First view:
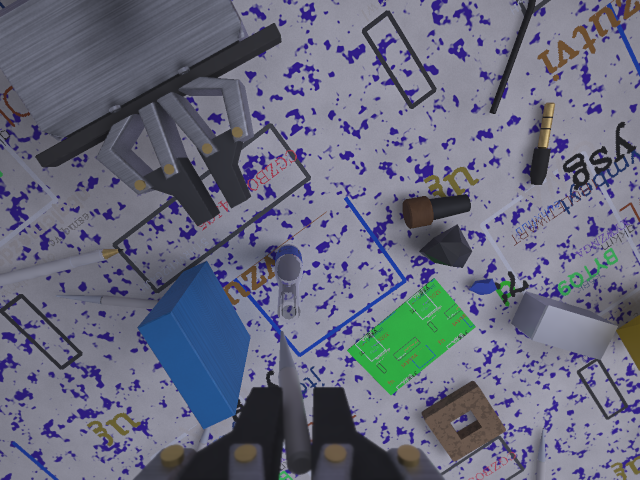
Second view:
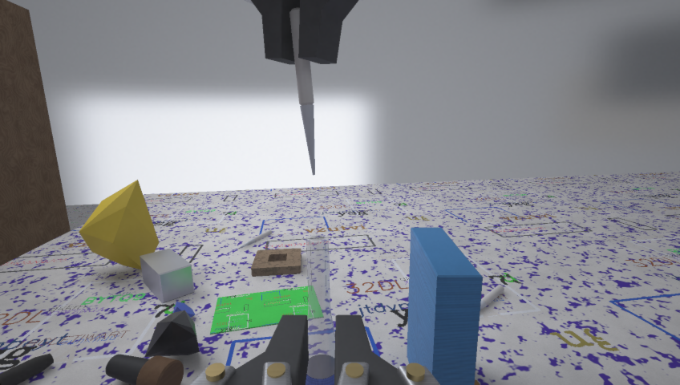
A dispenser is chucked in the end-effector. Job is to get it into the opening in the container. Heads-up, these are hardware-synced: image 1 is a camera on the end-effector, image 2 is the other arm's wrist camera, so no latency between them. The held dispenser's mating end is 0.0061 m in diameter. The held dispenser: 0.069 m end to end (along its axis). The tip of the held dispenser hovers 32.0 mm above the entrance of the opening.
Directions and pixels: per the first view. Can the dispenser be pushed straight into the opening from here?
Not yet. Swing the dispenser's tail end 5 deg left, pivoting on its tip. Move the dispenser 2.8 mm right and 5.4 mm to the far side. Then slide it straight in.
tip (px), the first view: (282,332)
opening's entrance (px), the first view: (288,312)
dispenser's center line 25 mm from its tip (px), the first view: (286,365)
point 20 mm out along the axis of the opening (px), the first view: (288,331)
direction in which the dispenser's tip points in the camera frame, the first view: [-0.15, -0.23, 0.96]
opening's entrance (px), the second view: (317,238)
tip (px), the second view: (313,174)
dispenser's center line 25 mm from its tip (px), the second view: (308,118)
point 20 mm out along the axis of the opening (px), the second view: (316,197)
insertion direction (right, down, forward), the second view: [0.01, 0.98, 0.21]
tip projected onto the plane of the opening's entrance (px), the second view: (315,242)
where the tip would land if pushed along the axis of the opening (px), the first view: (283,301)
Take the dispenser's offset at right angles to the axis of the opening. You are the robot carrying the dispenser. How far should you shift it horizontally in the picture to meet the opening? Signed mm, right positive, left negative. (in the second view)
+0.7 mm
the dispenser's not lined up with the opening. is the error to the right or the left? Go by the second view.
to the left
